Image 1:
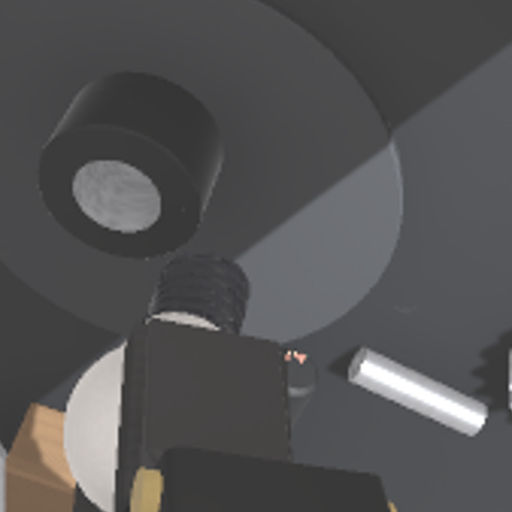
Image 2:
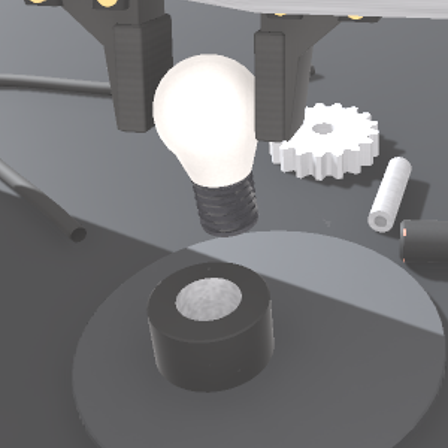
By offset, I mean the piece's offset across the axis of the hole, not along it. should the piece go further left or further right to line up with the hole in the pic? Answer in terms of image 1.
further left
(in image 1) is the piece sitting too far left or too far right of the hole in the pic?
too far right
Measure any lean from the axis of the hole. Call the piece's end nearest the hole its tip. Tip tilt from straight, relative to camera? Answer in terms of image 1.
4° away from the camera.
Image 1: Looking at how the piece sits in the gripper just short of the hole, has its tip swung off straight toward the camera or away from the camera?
Its tip has swung 4° away from the camera.
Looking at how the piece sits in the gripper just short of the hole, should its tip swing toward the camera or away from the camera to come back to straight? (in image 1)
Its tip should swing 4° toward the camera.
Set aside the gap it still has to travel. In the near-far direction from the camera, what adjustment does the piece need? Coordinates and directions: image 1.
Move it nearer the camera.
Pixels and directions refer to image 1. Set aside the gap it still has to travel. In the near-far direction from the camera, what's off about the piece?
It's too far from the camera.
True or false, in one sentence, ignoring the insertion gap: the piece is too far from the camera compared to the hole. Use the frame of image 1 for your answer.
True, it is too far from the camera.
